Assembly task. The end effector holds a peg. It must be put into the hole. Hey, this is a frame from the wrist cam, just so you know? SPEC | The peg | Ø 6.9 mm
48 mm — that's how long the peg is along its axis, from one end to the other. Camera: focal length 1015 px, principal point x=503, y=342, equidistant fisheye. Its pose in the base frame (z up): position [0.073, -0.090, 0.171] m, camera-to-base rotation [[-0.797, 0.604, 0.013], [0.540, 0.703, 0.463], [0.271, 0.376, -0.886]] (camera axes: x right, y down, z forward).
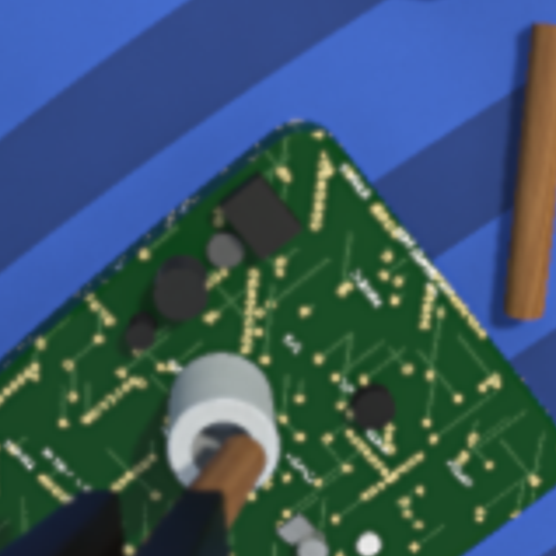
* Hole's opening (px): x=223, y=451
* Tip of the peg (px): x=242, y=458
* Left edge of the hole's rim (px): x=190, y=453
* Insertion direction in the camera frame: [-0.27, -0.38, 0.89]
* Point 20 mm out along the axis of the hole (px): x=228, y=527
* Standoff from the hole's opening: 2.2 mm
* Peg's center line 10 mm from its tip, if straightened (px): x=246, y=495
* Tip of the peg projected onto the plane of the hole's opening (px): x=242, y=451
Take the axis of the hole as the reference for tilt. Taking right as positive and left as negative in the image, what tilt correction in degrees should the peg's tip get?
-14°
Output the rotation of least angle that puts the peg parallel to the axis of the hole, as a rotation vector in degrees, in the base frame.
[-18, -4, 0]
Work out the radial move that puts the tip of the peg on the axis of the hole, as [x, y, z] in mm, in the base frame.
[2.0, -1.7, 0.0]
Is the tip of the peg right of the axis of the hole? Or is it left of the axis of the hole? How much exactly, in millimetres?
Right, 2.6 mm
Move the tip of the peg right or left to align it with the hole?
Left
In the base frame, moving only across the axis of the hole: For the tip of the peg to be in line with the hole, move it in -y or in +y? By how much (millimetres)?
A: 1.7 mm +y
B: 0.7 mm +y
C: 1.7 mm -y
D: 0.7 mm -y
C
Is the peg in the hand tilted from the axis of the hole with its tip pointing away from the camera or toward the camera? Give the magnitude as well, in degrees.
Away, 12°
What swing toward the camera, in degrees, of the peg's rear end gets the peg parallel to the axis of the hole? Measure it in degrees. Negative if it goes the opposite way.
-12
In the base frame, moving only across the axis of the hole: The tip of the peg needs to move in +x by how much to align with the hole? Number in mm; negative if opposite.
2.0
